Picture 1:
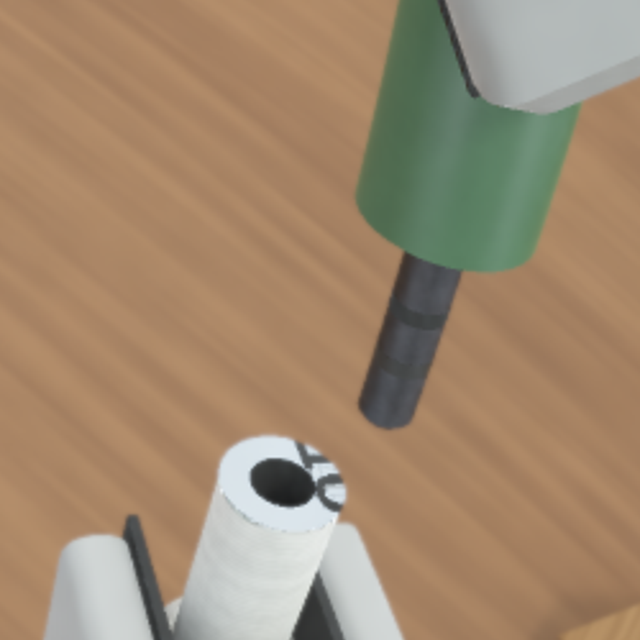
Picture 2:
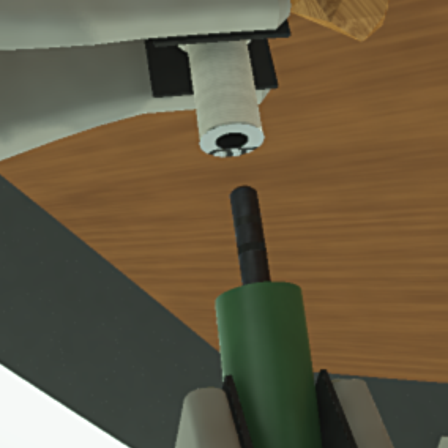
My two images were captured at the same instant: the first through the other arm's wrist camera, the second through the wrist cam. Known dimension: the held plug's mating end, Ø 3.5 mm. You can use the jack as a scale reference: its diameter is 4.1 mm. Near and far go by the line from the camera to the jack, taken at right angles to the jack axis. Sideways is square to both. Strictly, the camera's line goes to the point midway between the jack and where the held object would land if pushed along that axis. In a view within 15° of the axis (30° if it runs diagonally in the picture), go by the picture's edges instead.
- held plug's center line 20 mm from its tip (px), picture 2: [264, 346]
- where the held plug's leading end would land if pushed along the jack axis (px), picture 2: [239, 164]
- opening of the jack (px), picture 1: [282, 482]

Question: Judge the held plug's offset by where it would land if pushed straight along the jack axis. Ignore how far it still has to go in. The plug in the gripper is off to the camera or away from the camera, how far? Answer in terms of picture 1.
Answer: Away from the camera, 4.5 mm.

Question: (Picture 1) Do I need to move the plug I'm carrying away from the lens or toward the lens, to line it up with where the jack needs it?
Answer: I need to move it toward the lens.
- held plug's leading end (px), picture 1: [383, 415]
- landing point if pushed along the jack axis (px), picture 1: [367, 459]
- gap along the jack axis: 0.0036 m

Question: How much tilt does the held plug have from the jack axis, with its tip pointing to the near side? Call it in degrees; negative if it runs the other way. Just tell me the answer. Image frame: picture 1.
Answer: 1
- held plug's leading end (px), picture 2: [242, 190]
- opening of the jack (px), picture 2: [231, 140]
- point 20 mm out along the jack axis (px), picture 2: [251, 300]
